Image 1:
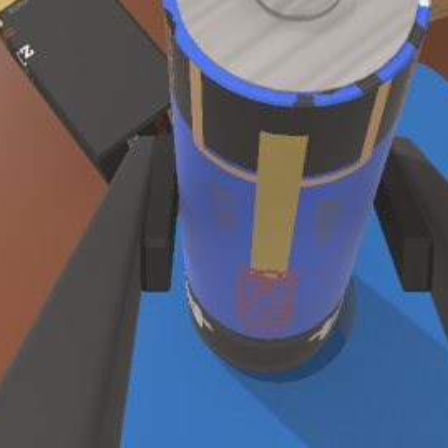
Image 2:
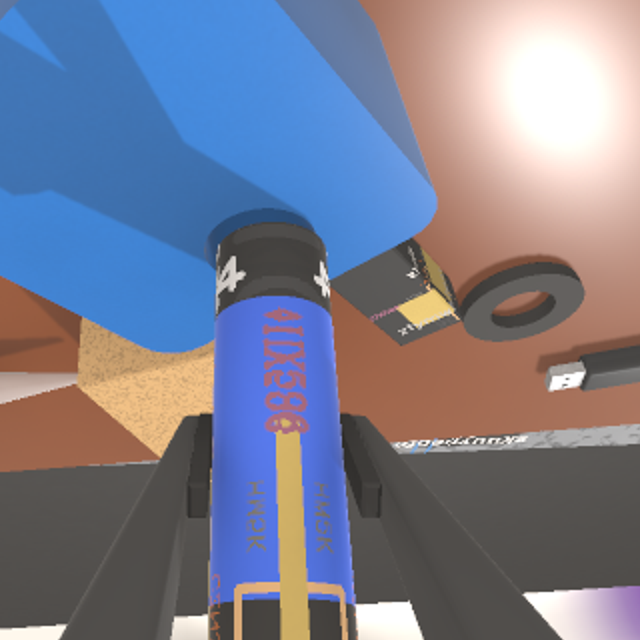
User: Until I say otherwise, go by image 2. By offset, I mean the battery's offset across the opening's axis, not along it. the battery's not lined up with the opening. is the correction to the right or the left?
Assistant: to the left
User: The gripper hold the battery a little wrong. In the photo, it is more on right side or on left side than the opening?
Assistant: Right side
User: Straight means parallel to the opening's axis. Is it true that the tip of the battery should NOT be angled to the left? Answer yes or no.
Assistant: no
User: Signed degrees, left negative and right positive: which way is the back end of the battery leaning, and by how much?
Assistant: -5°
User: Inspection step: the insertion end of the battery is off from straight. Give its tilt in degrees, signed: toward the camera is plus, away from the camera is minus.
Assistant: 4°
